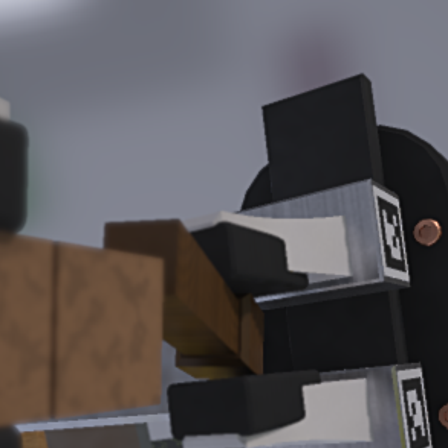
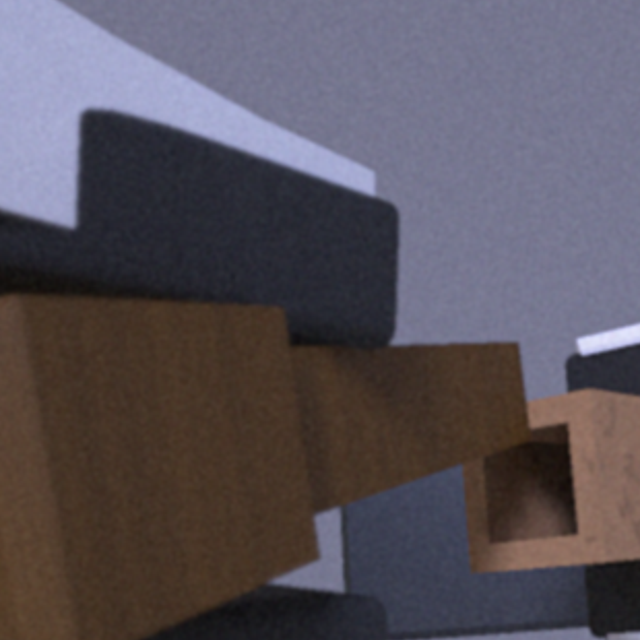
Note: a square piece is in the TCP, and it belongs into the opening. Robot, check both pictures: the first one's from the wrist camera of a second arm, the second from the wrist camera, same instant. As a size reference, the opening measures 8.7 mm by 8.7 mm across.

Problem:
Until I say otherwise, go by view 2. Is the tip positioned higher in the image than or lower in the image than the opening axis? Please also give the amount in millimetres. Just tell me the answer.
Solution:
6.6 mm higher
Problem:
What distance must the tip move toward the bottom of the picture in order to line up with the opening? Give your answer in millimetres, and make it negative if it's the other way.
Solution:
6.6
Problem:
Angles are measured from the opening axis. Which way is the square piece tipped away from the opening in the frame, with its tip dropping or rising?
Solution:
rising
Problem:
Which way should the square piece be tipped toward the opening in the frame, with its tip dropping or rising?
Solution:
dropping
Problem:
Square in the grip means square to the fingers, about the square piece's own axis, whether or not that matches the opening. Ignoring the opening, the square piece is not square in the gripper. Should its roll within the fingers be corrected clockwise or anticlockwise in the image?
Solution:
Clockwise
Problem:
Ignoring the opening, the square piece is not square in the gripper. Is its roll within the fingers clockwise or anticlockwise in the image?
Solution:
Anticlockwise
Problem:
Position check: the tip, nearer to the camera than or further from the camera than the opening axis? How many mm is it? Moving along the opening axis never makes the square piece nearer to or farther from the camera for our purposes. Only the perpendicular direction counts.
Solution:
3.3 mm further
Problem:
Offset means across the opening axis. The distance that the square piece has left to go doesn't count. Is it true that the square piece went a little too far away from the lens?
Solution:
Yes
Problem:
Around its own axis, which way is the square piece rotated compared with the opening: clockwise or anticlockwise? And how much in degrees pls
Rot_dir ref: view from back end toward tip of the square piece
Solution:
3° clockwise
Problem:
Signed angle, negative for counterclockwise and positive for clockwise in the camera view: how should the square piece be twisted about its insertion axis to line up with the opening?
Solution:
-3°
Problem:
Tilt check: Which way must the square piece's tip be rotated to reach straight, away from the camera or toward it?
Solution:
The tip must be rotated 19° toward the camera.
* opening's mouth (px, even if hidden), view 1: (104, 330)
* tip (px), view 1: (139, 257)
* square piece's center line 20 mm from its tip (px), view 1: (188, 305)
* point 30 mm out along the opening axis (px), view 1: (248, 332)
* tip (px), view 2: (479, 396)
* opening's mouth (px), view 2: (527, 484)
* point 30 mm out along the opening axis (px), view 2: (187, 479)
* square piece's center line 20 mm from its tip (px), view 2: (357, 417)
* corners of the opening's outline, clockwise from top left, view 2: (480, 437), (568, 421), (578, 534), (489, 544)
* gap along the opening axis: 2.8 mm
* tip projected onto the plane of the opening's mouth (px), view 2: (501, 399)
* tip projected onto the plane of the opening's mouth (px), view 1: (121, 254)
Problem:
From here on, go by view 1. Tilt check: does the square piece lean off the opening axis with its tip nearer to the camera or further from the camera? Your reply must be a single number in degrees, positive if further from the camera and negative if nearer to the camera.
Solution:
-16
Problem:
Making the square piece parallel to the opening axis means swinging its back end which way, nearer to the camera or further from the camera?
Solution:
nearer
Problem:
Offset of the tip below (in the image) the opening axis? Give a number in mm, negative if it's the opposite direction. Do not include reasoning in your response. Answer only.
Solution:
-7.3
